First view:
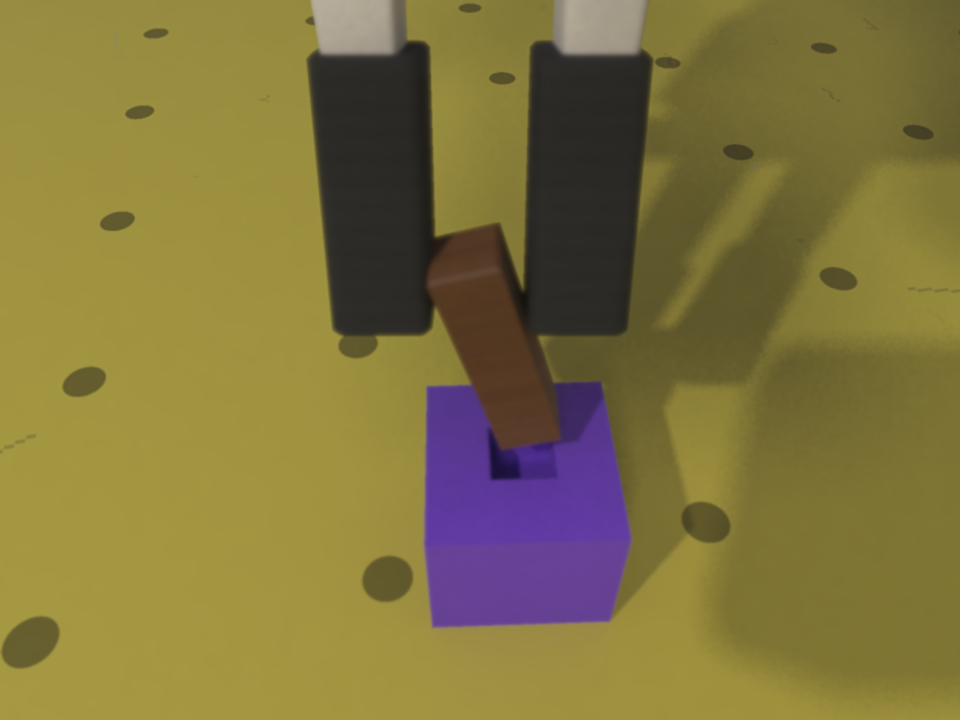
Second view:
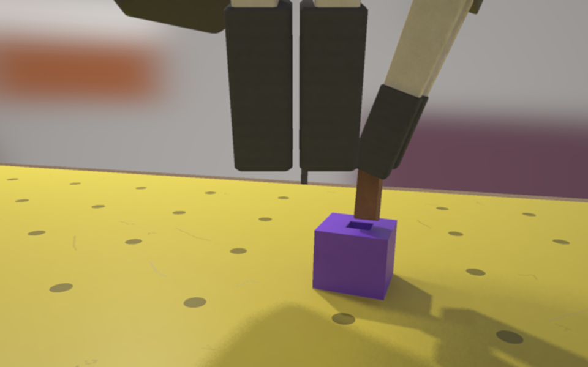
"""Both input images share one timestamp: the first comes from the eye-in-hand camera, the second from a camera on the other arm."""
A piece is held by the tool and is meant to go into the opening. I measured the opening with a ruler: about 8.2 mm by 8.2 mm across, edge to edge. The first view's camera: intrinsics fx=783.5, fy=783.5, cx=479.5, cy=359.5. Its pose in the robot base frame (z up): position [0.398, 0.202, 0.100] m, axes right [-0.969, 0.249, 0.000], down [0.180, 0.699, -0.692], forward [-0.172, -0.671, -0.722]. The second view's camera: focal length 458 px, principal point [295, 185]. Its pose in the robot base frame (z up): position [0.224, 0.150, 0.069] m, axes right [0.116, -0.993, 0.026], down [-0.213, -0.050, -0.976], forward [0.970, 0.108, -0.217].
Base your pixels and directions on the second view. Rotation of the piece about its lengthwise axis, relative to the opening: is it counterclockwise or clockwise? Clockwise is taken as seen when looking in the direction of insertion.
clockwise
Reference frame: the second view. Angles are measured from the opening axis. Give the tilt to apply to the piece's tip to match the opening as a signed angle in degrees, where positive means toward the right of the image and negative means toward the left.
+2°
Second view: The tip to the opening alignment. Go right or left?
left
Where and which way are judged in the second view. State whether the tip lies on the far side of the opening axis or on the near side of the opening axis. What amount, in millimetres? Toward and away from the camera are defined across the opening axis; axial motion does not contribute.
1.5 mm to the near side
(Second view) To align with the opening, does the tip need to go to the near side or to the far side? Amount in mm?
1.5 mm to the far side
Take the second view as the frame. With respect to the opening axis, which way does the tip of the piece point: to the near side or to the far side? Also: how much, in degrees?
16° to the near side
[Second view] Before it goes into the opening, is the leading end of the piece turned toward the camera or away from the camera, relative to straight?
toward
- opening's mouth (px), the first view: [522, 451]
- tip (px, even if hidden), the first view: [530, 422]
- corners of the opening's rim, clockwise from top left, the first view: [488, 426], [551, 424], [558, 477], [491, 479]
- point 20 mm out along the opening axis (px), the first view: [529, 337]
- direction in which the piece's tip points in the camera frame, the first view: [0.28, 0.64, 0.71]
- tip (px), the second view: [366, 219]
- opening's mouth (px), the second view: [359, 225]
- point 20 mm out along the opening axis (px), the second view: [363, 169]
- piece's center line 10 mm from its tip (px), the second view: [369, 191]
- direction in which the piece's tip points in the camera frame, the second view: [-0.10, 0.99, -0.05]
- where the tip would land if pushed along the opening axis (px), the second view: [366, 227]
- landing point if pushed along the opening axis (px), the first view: [529, 435]
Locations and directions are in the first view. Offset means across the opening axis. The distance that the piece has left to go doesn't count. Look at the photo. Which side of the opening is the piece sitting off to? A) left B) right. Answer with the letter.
B
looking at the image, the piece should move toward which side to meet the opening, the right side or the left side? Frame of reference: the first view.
the left side
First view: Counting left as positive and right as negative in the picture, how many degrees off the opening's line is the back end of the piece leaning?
16°
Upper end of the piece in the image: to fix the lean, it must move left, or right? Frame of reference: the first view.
right
